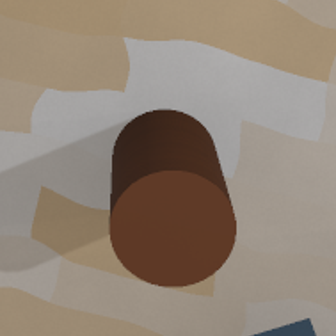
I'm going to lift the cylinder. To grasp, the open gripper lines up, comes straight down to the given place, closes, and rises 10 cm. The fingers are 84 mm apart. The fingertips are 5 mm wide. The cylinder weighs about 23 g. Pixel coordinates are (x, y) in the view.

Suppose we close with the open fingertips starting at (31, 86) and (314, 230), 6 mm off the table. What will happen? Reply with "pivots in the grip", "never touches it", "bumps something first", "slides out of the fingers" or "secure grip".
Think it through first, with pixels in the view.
Way in: clear.
The fingers overlap it by 37 mm from their tips.
Width at the pads: 27 mm
Once gripped, the pads press on it about 5° from head-on.
Weight: about 23 g
Center of mass: (168, 190), 3 mm horizontally from the middle of where it's gripped
The pads can hold that.
Answer: secure grip
